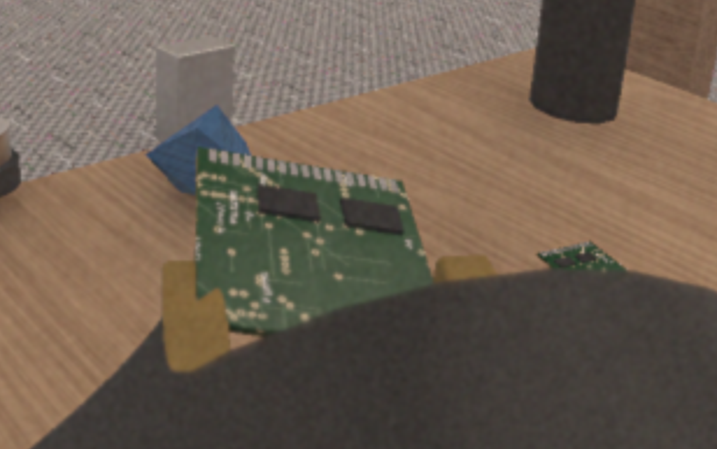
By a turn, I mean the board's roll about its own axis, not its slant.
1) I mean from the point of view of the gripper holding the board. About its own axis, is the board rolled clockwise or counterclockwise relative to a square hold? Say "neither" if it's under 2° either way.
Clockwise
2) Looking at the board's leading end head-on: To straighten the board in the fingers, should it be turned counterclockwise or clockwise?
Clockwise
